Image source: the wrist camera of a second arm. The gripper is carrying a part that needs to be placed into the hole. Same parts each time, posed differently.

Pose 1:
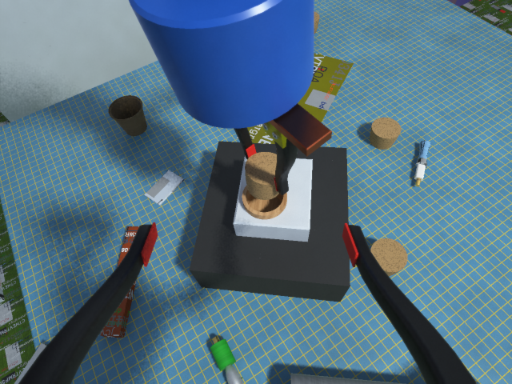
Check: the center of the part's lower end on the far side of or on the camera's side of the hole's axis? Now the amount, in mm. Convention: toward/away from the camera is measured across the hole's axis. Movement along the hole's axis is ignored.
3.6 mm to the far side

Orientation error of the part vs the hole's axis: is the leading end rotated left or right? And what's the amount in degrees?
8 deg left

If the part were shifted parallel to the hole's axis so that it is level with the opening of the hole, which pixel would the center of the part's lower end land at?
(264,191)

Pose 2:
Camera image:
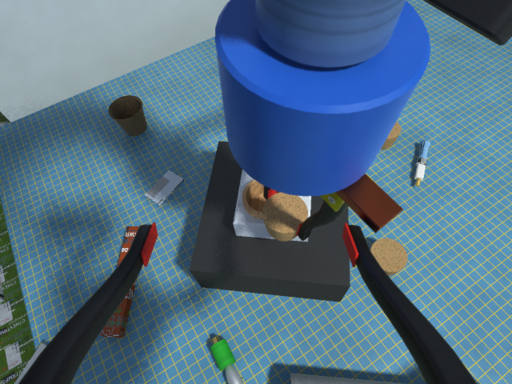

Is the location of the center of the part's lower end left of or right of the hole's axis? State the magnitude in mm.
14.9 mm right

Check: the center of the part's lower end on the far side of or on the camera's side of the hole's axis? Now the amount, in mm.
28.4 mm to the camera's side

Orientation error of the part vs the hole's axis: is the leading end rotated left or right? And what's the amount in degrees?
2 deg left

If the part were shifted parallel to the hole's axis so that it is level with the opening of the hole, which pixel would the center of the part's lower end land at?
(283,225)

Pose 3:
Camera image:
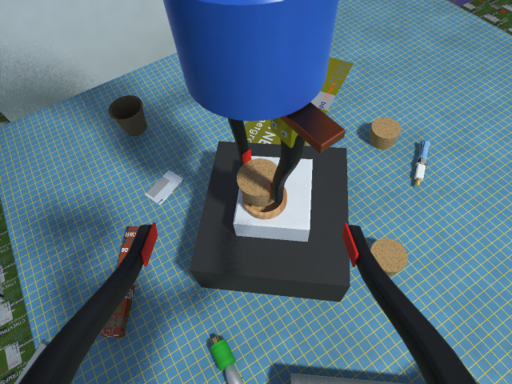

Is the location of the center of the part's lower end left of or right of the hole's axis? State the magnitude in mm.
2.3 mm left

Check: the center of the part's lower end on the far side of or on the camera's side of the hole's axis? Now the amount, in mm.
1.8 mm to the camera's side

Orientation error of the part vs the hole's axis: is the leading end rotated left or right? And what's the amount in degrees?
3 deg right

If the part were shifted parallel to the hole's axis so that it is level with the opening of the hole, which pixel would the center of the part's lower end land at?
(262,197)

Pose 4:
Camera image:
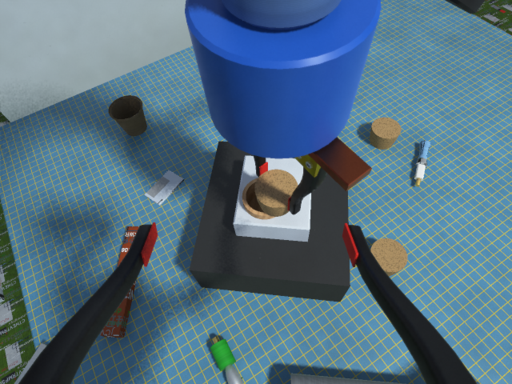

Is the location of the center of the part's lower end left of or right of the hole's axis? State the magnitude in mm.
9.6 mm right

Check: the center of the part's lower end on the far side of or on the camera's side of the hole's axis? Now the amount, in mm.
6.8 mm to the camera's side

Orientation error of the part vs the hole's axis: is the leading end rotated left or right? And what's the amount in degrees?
1 deg left

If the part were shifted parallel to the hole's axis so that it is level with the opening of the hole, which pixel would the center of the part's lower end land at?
(276,201)

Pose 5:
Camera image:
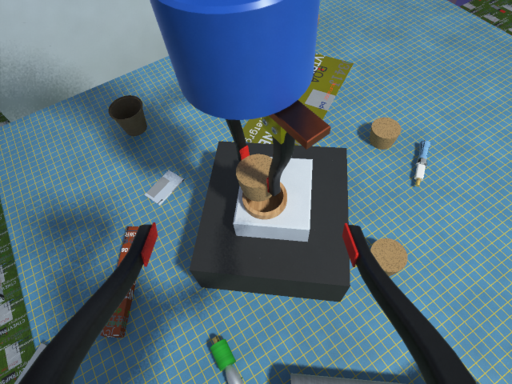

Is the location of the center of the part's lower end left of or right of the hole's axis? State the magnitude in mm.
4.1 mm left

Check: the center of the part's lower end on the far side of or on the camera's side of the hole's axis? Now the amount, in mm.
5.4 mm to the far side

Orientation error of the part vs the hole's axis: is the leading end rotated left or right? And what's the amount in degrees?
0 deg

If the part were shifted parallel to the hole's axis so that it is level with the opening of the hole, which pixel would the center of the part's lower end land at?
(259,190)
